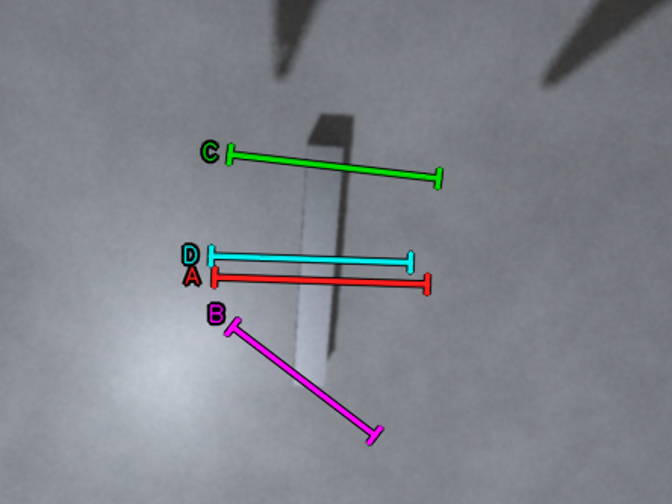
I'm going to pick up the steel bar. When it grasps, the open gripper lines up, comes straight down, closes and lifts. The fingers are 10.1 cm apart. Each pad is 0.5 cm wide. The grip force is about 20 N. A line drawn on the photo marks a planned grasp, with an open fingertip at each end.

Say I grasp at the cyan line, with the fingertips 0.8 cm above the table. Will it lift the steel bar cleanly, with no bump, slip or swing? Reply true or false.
true
